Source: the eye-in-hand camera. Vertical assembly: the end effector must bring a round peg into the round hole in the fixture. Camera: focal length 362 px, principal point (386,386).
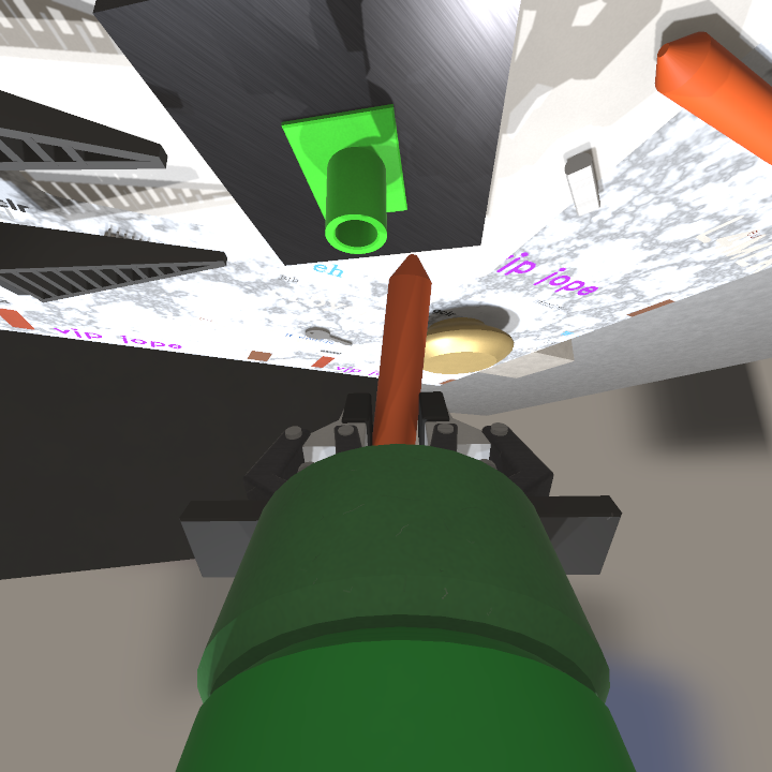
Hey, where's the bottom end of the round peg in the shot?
(413,256)
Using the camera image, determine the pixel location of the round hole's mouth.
(356,235)
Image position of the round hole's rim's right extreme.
(377,235)
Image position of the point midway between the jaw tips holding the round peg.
(395,415)
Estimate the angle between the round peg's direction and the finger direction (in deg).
62
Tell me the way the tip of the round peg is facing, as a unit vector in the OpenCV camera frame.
[0.10, -0.99, 0.01]
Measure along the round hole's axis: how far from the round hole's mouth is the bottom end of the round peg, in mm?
9.8 mm
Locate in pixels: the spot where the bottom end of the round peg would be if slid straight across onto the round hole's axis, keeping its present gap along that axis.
(356,259)
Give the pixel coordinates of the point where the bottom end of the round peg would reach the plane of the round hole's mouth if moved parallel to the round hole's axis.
(412,232)
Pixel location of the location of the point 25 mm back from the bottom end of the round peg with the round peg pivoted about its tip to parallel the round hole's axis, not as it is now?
(415,320)
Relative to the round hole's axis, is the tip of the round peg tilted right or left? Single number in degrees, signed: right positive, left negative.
7
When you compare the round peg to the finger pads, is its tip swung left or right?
right
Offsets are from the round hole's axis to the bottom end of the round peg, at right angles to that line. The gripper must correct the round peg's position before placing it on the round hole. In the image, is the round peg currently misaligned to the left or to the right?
To the right
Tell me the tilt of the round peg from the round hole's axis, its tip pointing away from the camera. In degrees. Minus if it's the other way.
-13
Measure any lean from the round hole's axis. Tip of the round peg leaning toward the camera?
Yes
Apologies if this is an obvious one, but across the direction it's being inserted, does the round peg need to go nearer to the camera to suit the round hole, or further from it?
further
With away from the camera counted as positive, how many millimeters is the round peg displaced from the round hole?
-1.4 mm
